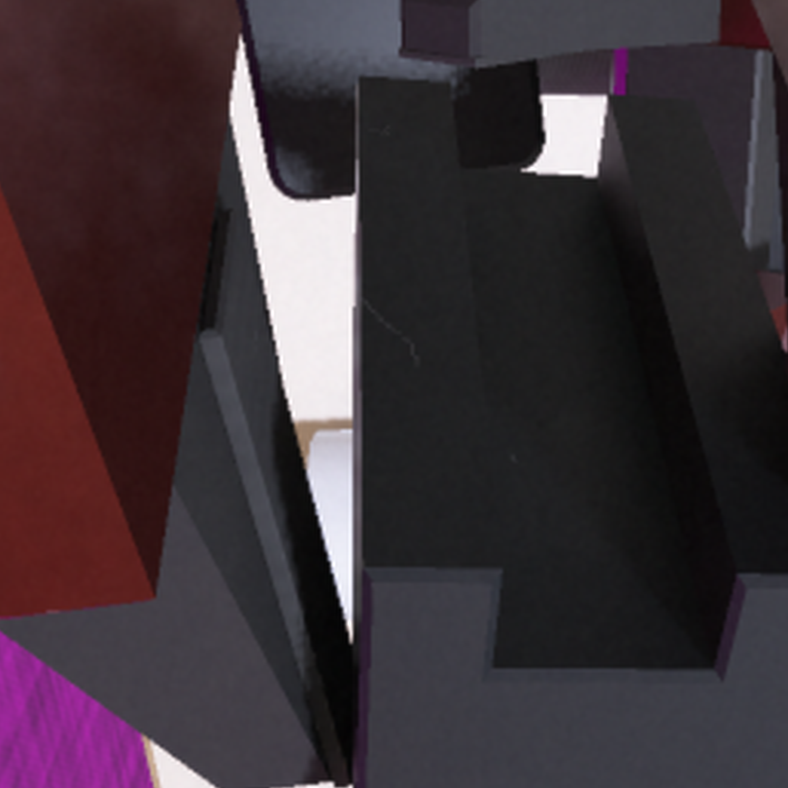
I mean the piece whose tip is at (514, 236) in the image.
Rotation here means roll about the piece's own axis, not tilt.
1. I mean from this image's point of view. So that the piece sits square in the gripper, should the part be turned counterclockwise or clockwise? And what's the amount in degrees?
Counterclockwise, 12°
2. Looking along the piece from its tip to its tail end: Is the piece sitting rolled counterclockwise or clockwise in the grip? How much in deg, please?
Counterclockwise, 12°
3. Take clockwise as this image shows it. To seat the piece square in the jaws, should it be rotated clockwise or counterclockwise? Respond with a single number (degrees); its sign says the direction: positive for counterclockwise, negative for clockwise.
12
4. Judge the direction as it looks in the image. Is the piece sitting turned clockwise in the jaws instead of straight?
Yes
